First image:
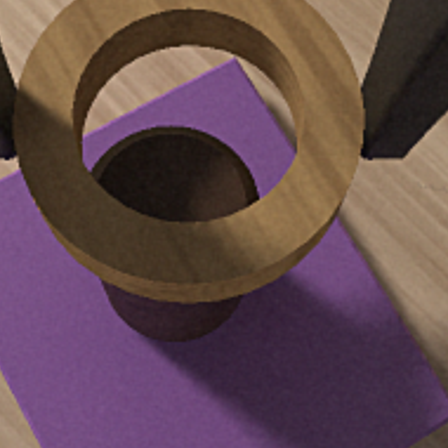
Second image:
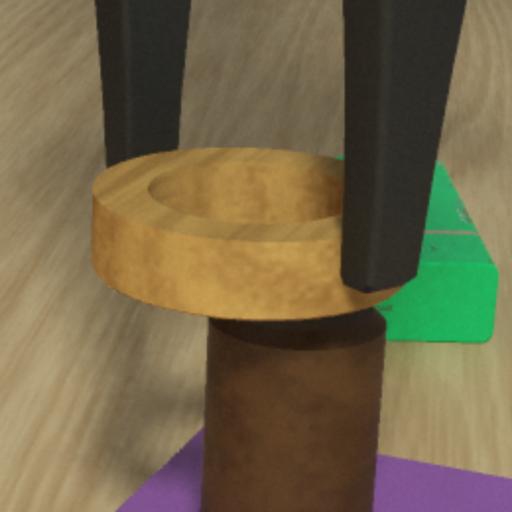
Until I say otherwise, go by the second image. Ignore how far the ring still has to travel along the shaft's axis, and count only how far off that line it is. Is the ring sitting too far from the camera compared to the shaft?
No
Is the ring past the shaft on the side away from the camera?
No
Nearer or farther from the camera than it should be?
nearer
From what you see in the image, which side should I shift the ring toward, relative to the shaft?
The right
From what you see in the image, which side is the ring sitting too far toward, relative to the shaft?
The left
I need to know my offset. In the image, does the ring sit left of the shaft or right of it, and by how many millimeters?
Left of it, 7 mm
